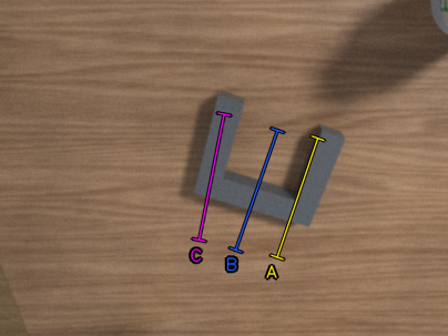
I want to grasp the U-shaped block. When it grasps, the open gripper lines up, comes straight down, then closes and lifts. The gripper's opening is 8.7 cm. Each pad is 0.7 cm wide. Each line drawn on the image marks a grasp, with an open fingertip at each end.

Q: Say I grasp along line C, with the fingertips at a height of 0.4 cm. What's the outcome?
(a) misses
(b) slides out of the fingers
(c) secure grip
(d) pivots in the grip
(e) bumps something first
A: e
